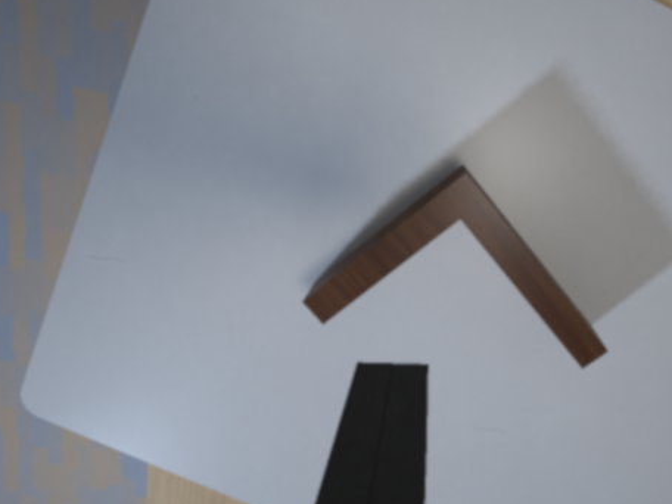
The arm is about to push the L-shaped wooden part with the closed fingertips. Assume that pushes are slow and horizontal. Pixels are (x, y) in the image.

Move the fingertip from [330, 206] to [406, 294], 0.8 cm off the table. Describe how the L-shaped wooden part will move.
It slides, and turns counterclockwise by about 30° (seen from above).
